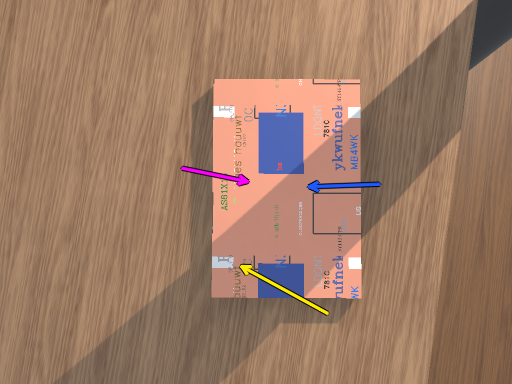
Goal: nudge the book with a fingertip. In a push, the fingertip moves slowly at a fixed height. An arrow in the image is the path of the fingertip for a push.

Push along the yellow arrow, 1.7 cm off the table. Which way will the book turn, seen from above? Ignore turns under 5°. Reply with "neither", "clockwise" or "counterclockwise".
clockwise
